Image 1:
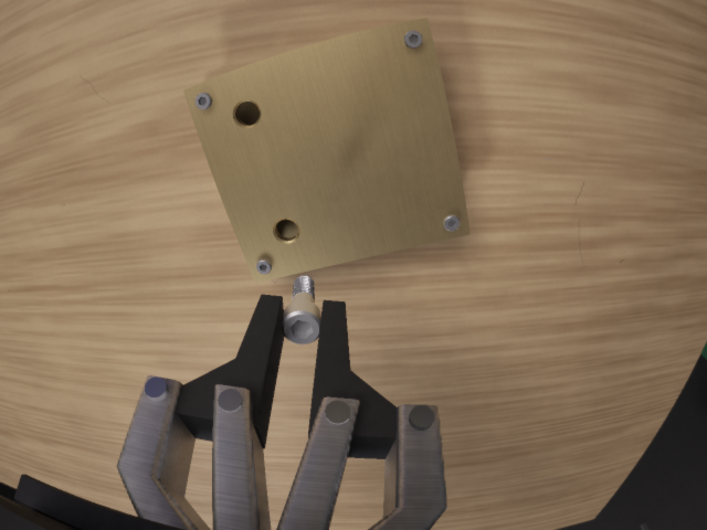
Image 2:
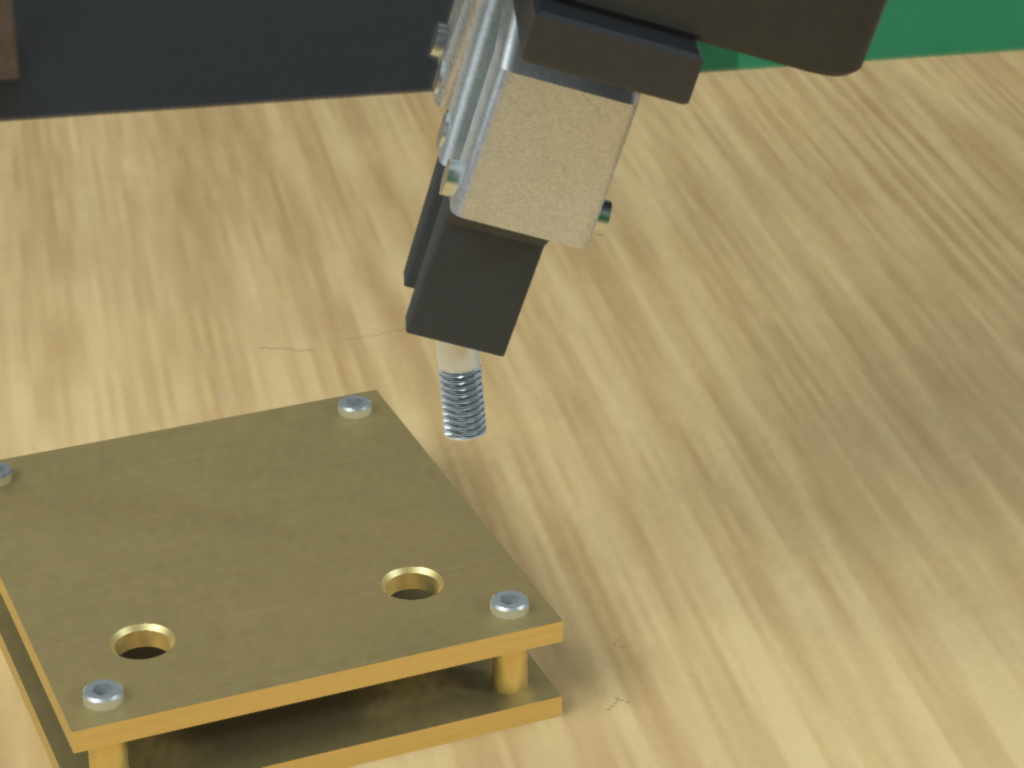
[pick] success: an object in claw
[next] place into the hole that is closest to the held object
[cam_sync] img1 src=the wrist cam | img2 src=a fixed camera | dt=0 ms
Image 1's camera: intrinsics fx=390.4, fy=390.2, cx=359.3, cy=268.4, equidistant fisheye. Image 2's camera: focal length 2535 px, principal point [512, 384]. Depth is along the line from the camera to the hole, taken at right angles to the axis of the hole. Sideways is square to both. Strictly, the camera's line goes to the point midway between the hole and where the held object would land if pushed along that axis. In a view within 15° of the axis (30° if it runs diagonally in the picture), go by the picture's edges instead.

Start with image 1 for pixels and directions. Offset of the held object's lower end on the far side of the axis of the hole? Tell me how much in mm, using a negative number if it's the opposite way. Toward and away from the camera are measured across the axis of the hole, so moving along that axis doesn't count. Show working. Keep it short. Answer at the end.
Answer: Image 1: leading end at [304, 284], hole at [286, 231]
Image 2: leading end at [465, 433], hole at [412, 583]
Let g be the gap along the axis, d the offset away from image 1's camera, and s the offset to the right in image 1
s ≈ 10.1 mm
In image 1 it looks 11.5 mm out along the axis: 0.42 g + 0.9 d - 0.09 s = 11.5
In image 2 it looks 20.3 mm out along the axis: 0.85 g - 0.14 d + 0.51 s = 20.3
Solving: g = 18.7 mm, d = 5.1 mm
Answer: +5.1
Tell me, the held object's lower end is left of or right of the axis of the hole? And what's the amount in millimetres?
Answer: right, 10.1 mm
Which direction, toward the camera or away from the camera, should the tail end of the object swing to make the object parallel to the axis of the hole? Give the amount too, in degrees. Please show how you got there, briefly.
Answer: Leading end at [304, 284]
20 mm back along its center line: [301, 322]
If it were straight, that would be at [293, 327]
The difference has a component of 6.5 px toward the camera
At about 3.4 px/mm, that's 6.5 / 3.4 = 1.9 mm
Its tail end leans asin(1.9 / 20) = 5° that way, so its leading end points away from the camera
Answer: away, 5°
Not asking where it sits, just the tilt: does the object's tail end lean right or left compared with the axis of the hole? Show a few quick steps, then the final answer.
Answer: Leading end at [304, 284]
20 mm back along its center line: [301, 322]
If it were straight, that would be at [293, 327]
The difference has a component of 6.4 px right
At about 4.27 px/mm, that's 6.4 / 4.27 = 1.5 mm
Its tail end leans asin(1.5 / 20) = 4° that way, so its leading end points left
Answer: right
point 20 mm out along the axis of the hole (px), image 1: [273, 259]
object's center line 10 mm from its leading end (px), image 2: [459, 365]
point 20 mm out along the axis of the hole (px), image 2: [410, 455]
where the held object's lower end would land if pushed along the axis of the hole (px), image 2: [466, 550]
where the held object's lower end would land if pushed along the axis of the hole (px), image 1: [311, 255]
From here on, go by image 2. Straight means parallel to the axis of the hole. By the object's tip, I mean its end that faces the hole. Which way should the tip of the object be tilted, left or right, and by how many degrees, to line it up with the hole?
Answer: Left, 4 degrees
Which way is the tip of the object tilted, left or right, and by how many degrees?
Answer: Right, 4 degrees
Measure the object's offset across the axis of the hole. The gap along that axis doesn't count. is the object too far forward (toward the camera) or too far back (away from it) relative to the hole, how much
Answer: too far back, 8.5 mm
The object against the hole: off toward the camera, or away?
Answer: away
